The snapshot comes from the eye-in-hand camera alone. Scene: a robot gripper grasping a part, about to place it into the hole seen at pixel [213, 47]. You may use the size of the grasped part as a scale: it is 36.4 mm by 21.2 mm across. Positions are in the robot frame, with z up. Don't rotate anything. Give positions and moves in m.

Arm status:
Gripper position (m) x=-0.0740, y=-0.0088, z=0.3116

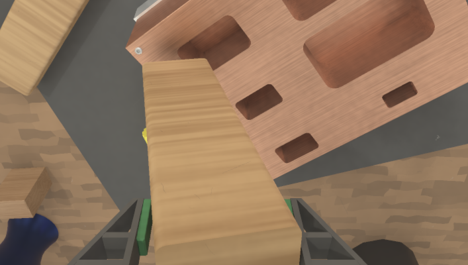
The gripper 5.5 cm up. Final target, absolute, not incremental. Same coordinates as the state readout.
x=-0.0740, y=-0.0088, z=0.3666
